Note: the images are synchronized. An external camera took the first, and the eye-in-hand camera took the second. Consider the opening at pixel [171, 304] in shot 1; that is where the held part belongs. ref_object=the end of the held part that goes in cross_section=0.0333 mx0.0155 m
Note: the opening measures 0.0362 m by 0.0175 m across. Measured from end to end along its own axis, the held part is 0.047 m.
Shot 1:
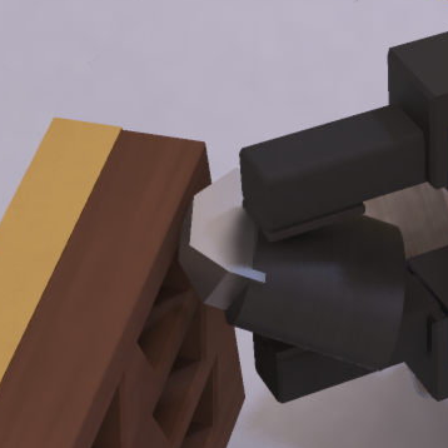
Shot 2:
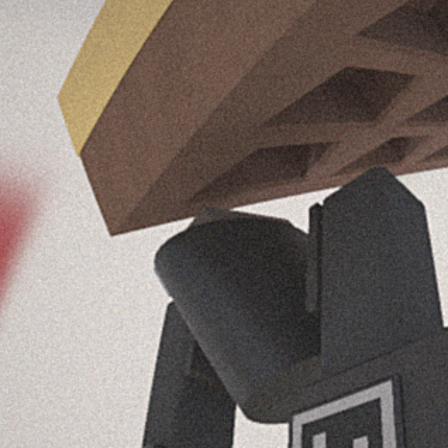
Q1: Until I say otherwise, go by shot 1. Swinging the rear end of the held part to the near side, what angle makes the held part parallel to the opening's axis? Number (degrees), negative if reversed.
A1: 28
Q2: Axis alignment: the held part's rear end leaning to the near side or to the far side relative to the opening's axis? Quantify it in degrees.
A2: far side, 28°
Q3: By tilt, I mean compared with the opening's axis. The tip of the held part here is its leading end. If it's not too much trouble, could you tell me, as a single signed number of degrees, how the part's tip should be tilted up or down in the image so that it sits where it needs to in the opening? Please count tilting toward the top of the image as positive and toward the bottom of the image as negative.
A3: -9°
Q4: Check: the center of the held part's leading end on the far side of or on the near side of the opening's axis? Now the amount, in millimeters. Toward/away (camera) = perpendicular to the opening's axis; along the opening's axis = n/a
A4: near side, 7.9 mm
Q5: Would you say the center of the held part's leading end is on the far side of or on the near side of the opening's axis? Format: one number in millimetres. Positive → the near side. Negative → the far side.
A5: 7.9
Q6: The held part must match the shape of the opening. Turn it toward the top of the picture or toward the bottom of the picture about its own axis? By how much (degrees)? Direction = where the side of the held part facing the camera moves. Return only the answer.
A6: down, 8°
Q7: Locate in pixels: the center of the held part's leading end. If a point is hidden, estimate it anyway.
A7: (185, 231)
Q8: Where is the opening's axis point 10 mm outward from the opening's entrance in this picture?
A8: (215, 311)
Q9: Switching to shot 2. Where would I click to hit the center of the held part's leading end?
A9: (217, 222)
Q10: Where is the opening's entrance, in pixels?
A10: (275, 168)
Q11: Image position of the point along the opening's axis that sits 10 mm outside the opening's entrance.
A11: (296, 209)
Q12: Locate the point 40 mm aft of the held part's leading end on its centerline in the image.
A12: (317, 354)
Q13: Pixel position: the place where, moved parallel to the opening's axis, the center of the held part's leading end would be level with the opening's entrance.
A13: (211, 210)
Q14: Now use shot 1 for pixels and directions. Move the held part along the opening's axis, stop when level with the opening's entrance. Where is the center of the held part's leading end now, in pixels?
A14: (172, 229)
